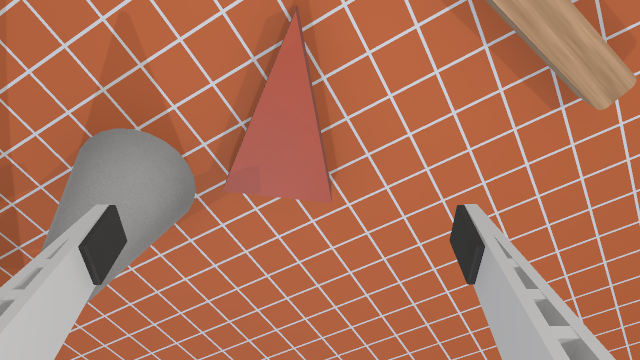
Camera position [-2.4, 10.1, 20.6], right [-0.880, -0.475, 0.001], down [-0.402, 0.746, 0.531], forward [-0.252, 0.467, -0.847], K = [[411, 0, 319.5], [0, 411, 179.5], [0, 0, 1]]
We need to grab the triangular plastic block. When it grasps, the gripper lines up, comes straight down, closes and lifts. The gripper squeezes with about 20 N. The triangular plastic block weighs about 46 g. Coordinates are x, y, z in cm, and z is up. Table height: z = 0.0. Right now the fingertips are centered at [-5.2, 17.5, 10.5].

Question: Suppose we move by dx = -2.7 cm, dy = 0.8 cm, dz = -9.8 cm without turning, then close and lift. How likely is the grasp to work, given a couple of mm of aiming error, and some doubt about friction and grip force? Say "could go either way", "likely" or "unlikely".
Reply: could go either way
